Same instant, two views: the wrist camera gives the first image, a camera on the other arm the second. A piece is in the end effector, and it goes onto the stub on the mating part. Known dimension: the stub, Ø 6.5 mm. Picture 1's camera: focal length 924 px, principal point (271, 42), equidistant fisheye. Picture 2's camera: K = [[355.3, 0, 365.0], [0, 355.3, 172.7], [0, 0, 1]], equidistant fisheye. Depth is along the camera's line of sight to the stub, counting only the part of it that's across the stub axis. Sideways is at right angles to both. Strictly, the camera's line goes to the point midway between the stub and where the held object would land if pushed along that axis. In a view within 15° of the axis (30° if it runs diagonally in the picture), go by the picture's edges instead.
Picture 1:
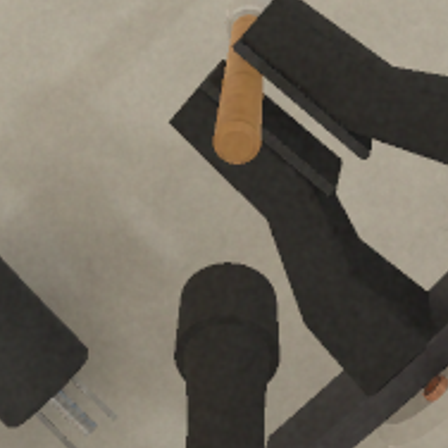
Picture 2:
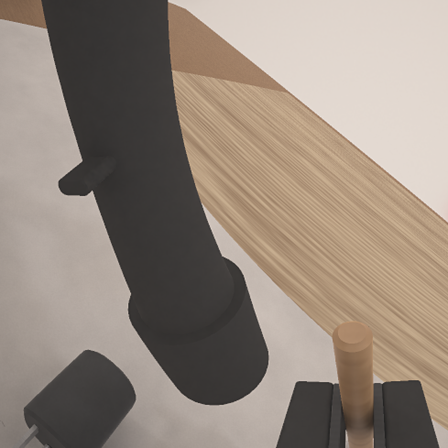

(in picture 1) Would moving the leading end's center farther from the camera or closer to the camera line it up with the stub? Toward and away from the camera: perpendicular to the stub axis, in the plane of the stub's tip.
Closer
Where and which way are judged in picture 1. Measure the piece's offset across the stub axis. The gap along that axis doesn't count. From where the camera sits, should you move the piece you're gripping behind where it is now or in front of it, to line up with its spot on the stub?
In front
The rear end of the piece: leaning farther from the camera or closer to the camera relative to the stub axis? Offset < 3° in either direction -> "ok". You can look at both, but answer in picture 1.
ok
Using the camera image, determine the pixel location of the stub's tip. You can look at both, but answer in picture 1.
(236, 145)
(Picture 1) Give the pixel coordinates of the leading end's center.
(228, 301)
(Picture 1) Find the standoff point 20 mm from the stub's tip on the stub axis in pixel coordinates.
(229, 214)
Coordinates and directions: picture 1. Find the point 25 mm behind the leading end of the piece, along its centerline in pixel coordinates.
(225, 420)
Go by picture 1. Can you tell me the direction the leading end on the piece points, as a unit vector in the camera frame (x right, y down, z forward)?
[-0.03, -0.31, 0.95]
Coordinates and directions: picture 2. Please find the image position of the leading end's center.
(218, 360)
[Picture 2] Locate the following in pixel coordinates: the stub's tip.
(352, 332)
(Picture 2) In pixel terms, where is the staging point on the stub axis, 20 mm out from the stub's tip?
(345, 231)
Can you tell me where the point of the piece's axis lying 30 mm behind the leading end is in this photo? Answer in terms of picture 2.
(130, 138)
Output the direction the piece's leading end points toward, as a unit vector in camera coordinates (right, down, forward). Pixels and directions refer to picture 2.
[0.01, 0.88, 0.47]
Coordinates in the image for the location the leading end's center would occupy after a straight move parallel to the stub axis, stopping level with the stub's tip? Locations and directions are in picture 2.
(235, 391)
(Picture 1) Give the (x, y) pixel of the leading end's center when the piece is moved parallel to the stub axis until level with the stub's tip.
(231, 272)
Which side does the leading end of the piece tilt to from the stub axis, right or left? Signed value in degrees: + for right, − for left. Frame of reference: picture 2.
0
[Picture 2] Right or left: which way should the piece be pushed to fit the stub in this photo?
It should be pushed to the right.
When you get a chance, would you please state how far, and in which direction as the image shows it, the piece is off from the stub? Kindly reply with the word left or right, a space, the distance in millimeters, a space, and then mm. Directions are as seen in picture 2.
left 20 mm
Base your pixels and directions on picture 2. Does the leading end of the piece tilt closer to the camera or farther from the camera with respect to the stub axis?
Farther
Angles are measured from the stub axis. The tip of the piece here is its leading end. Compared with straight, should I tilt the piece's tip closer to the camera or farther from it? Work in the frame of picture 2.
Closer to the camera.
